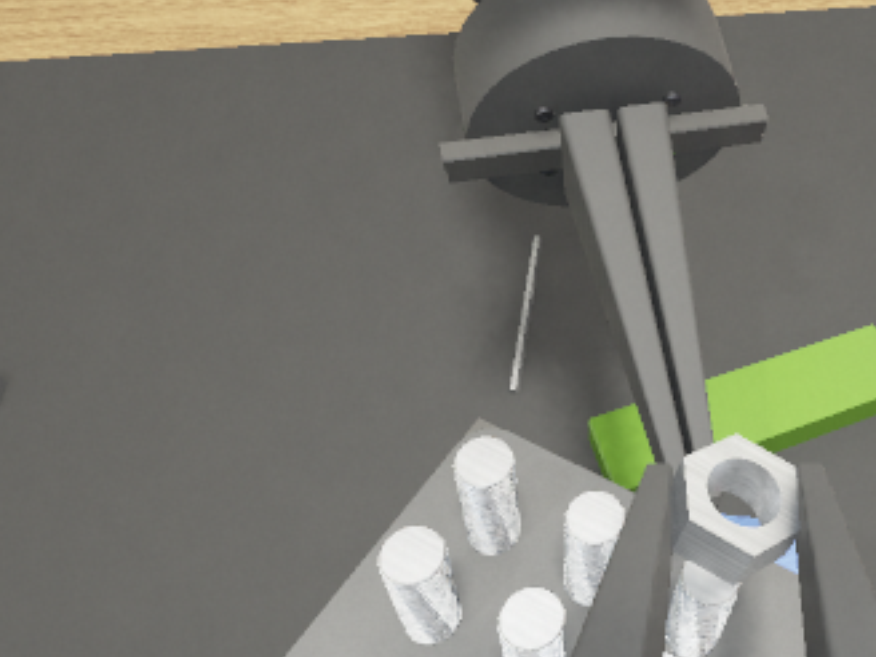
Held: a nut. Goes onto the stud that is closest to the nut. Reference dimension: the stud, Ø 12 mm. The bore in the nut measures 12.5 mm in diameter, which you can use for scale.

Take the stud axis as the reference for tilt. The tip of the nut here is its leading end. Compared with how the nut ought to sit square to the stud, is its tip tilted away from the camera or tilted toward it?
Toward it
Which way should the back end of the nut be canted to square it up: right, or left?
It should be canted left.
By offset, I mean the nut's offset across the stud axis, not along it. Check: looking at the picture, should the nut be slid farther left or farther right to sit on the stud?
Farther right
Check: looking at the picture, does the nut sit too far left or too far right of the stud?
Too far left
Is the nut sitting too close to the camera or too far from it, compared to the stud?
Too close
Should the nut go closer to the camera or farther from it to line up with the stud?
Farther
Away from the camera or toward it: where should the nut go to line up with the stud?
Away from it
